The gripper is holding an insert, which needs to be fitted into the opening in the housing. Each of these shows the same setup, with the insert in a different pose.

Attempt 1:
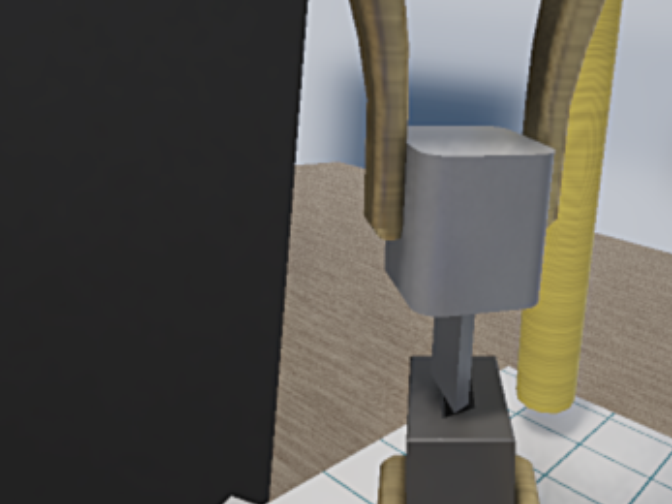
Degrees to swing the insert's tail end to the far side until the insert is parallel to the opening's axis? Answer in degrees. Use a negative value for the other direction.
+3

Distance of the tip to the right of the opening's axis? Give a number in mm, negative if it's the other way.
-1.0

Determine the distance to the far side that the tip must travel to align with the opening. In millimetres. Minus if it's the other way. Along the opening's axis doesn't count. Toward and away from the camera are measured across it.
+1.7
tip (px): [450, 391]

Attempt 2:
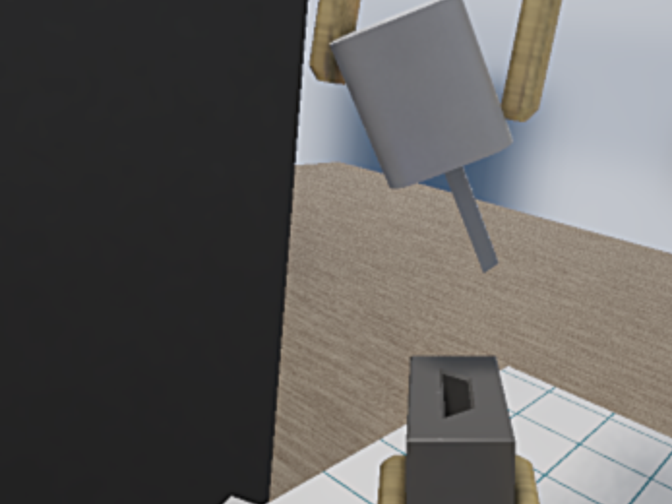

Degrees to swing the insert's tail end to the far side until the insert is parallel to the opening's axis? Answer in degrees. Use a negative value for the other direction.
+6

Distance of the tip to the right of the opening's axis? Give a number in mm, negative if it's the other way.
+4.5

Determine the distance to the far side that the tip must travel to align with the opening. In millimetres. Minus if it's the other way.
-6.4
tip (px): [487, 257]

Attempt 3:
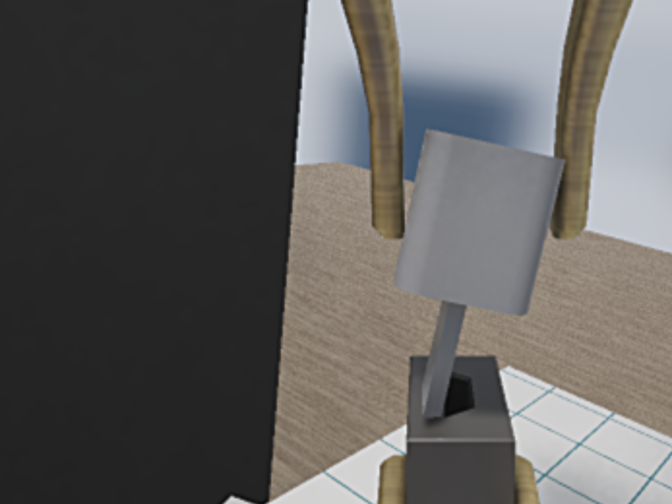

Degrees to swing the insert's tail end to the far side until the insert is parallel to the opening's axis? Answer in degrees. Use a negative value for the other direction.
-8

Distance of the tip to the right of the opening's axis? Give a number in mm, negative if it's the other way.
-3.9

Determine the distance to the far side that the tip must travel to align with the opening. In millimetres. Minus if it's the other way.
+5.3
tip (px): [431, 404]
